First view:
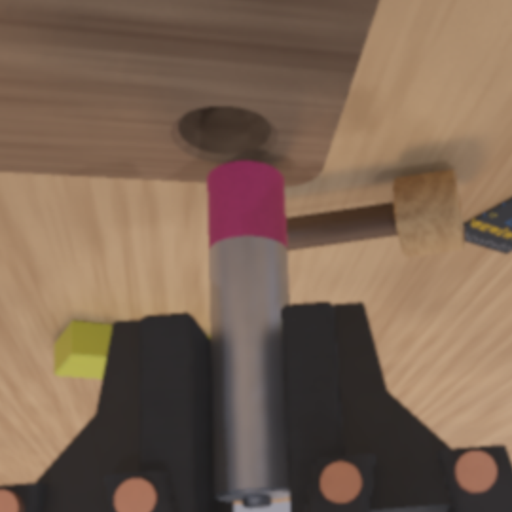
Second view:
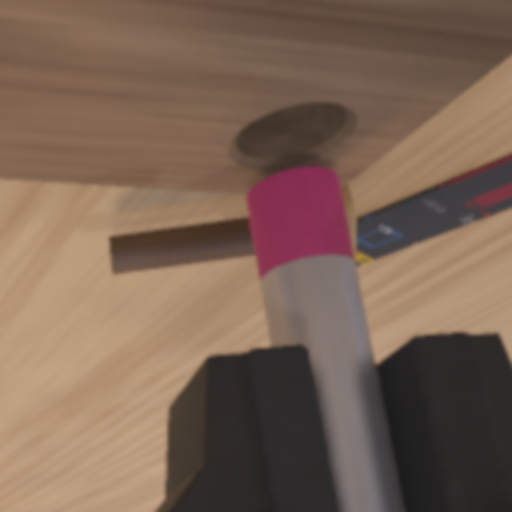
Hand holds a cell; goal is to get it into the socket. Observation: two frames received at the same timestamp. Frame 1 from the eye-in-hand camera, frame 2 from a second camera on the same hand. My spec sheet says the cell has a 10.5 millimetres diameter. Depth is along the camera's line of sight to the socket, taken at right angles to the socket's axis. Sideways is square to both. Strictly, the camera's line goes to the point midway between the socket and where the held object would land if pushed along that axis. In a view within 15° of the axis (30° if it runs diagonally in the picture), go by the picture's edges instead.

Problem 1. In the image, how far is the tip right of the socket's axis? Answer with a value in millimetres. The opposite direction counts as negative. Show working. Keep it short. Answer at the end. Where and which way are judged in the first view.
Tip at (245, 178), socket at (225, 136)
Gap along the axis ≈ 2.9 mm
Pushed straight in, it lands at (245, 159)
Its miss has a component of 19.0 px right
Scale that way ≈ 7.52 px/mm
Offset = 19.0 / 7.52 = 2.5 mm
So: 2.5

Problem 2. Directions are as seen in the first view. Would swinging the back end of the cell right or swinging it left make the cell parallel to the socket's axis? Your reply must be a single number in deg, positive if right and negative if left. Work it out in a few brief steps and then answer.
Tip at (245, 178)
30 mm back along its center line: (253, 388)
If it were straight, that would be at (253, 387)
The difference has a component of 0.6 px left
At about 7.87 px/mm, that's 0.6 / 7.87 = 0.1 mm
Its back end leans asin(0.1 / 30) = 0° that way
So: 0

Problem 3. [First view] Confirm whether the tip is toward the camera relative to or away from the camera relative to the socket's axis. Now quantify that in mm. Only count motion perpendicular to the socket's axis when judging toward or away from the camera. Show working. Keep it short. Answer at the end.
The first view: tip at (245, 178), socket at (225, 136)
The second view: tip at (291, 186), socket at (291, 137)
Let g be the gap along the axis, d the offset away from the first view's camera, and s the offset to the right in the first view
s ≈ 2.5 mm
In the first view it looks 5.4 mm out along the axis: 0.85 g + 0.52 d - 0.01 s = 5.4
In the second view it looks -1.1 mm across the axis (right is positive): -0.56 d + 0.83 s = -1.1
Solving: g = 2.9 mm, d = 5.7 mm
So: 5.7 mm away
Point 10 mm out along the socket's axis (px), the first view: (227, 205)
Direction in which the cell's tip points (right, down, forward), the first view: [-0.08, -0.97, 0.25]
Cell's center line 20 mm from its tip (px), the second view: (320, 347)
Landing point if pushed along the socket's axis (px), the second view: (286, 164)
